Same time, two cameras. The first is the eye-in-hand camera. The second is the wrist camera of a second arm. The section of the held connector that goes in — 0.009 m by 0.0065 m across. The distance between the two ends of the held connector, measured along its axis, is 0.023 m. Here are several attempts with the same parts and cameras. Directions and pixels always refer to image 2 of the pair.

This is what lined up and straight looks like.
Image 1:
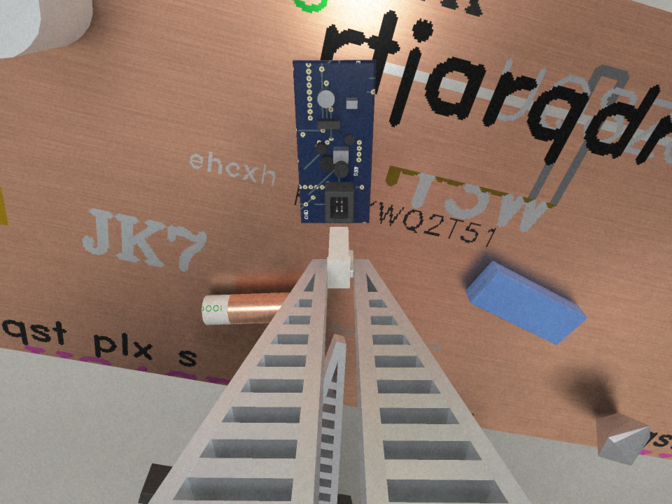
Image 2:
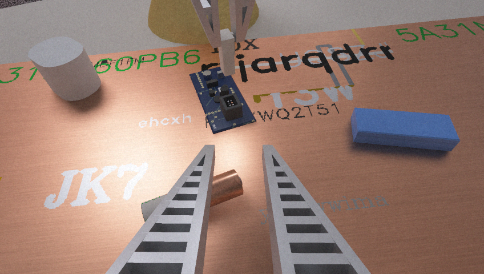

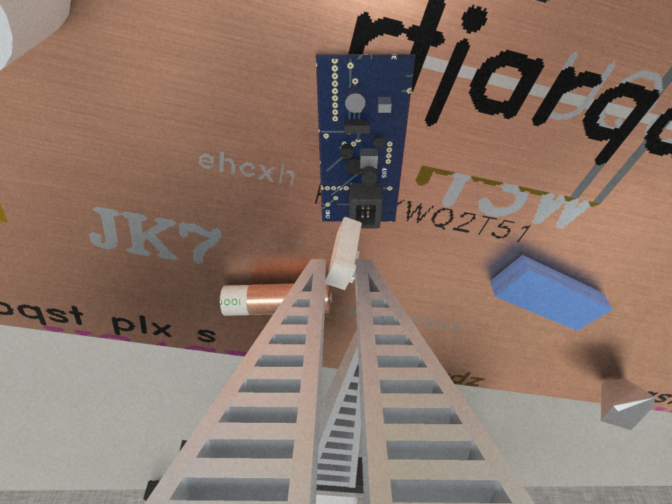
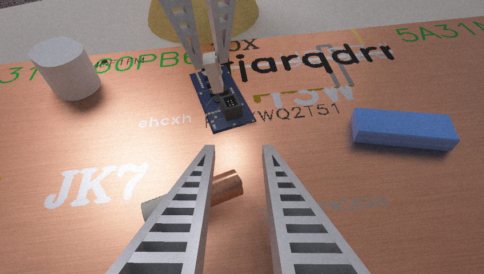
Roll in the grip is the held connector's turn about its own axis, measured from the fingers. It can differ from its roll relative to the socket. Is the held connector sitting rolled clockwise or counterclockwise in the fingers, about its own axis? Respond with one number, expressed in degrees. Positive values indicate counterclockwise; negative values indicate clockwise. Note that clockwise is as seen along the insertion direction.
-18
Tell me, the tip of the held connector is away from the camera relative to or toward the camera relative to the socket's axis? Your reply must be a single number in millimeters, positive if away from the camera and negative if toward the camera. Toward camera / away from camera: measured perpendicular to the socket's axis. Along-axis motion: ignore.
1.2
